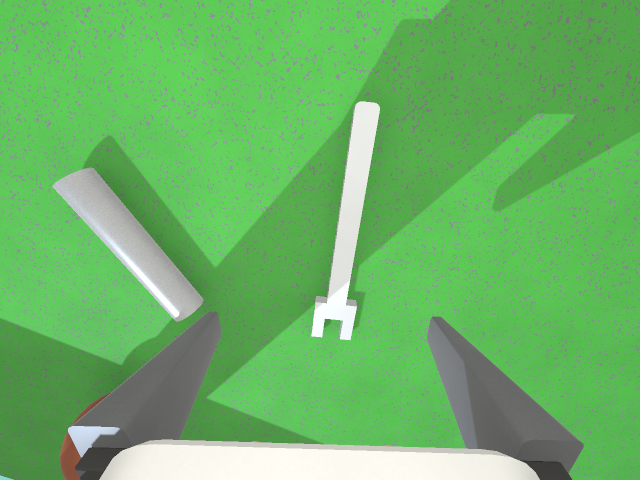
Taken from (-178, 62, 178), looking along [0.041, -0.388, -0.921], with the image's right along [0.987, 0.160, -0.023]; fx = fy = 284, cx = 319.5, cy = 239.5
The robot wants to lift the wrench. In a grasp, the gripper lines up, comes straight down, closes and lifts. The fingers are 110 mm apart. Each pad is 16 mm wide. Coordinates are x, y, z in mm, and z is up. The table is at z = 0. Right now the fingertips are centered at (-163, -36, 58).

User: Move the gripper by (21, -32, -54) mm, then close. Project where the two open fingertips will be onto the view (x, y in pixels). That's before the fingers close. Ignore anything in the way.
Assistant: (271, 314) and (418, 317)

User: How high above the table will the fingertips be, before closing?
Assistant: 4 mm

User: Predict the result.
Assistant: It's held firmly, and lifts cleanly.
